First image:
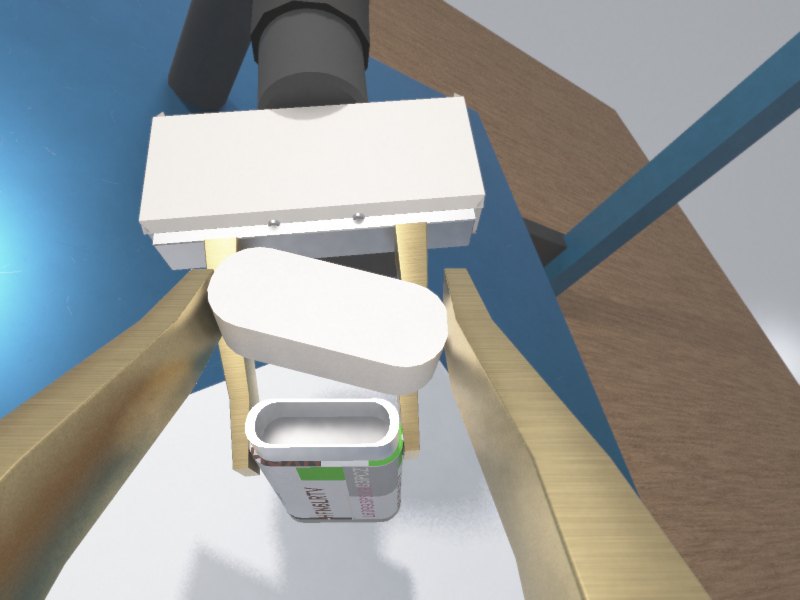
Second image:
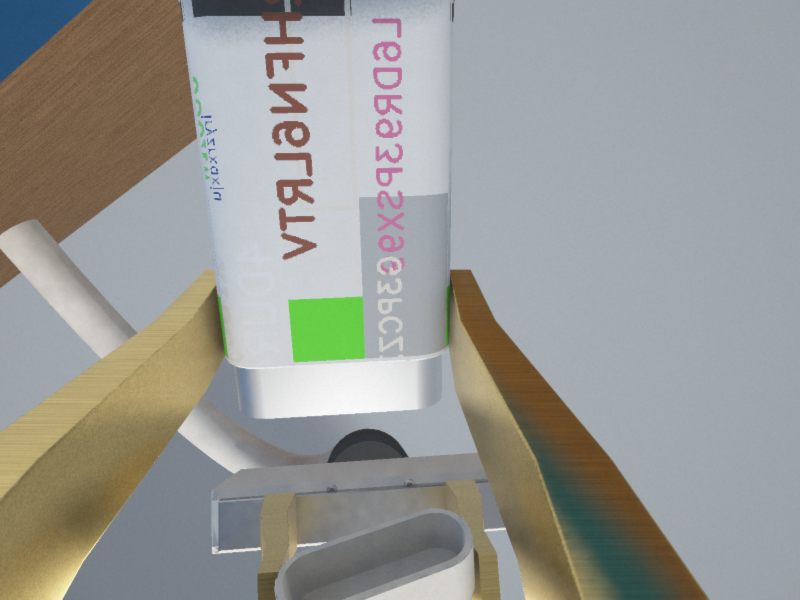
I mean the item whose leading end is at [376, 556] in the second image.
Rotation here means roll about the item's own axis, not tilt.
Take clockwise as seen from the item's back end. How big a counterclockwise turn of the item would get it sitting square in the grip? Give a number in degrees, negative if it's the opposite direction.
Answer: +14
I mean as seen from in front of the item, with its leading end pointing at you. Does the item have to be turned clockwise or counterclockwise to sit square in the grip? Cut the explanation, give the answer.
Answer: Clockwise
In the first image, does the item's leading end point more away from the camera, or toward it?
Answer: Away
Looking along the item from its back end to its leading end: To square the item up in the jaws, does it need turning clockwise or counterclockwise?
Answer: Counterclockwise
